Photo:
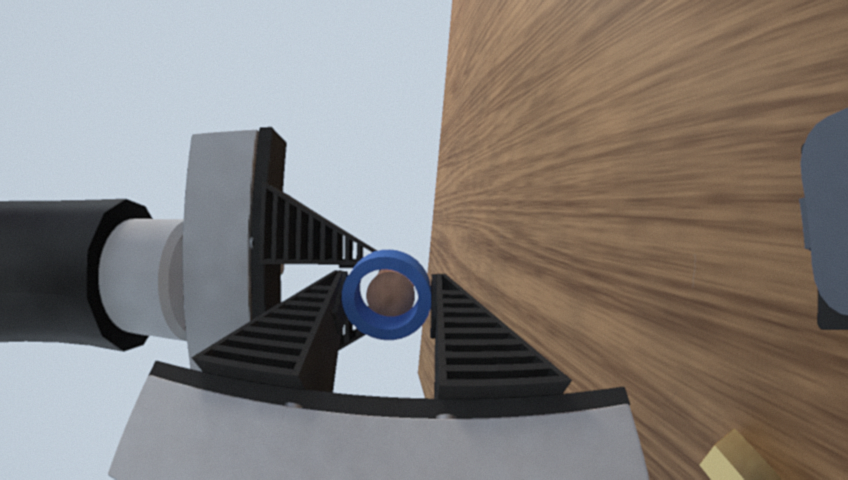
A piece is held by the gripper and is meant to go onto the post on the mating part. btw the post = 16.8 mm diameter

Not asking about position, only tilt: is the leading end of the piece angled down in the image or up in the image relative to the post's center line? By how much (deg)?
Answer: Up, 12 degrees
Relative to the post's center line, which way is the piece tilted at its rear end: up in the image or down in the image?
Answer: Down
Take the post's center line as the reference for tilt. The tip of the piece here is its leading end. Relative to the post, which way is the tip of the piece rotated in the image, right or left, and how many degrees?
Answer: Right, 4 degrees
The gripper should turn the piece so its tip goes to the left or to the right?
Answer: So the tip goes to the left.
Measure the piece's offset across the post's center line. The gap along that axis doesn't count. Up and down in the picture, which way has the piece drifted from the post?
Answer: Up
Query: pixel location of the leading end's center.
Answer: (389, 289)
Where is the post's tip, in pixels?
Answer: (390, 296)
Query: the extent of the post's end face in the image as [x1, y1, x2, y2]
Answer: [366, 271, 415, 319]
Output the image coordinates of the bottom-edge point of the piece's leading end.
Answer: (390, 326)
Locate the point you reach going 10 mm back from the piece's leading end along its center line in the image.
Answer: (386, 300)
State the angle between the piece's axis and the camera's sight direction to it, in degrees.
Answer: 20 degrees
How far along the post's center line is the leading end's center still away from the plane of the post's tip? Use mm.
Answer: Can't tell exactly when looking along the axis: about 0 to 8 mm. A look from the side would help.
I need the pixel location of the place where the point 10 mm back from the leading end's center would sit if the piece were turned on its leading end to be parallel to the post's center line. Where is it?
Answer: (387, 293)
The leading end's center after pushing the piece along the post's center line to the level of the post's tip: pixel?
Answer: (389, 288)
